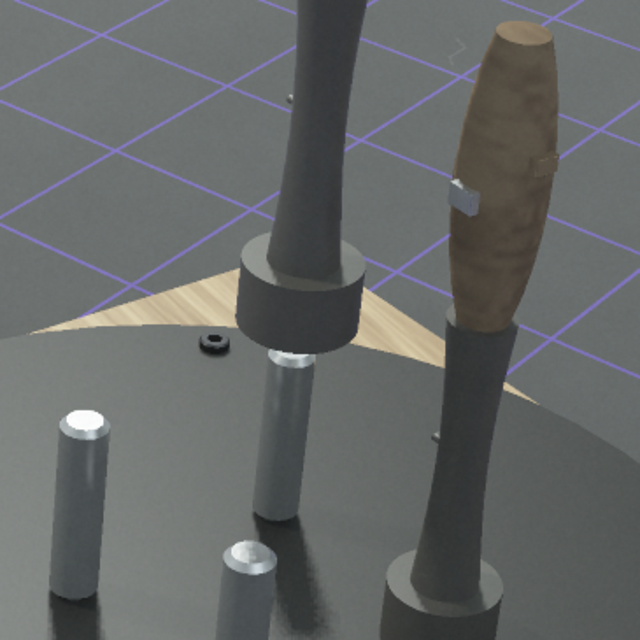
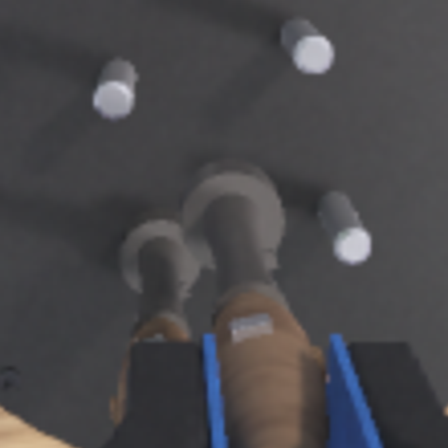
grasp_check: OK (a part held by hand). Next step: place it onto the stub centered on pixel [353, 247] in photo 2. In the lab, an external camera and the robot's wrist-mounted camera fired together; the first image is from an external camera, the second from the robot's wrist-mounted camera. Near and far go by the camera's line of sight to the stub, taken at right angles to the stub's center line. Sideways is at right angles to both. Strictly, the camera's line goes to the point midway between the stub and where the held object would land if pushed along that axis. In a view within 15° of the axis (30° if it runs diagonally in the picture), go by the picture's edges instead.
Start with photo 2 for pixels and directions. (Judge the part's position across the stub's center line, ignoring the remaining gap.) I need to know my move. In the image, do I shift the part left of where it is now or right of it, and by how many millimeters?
Right of it, 18.6 mm
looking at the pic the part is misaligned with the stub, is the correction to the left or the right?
to the right
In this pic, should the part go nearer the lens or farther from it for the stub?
Farther
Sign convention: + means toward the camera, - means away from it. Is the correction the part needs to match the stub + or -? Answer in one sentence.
The correction is -.
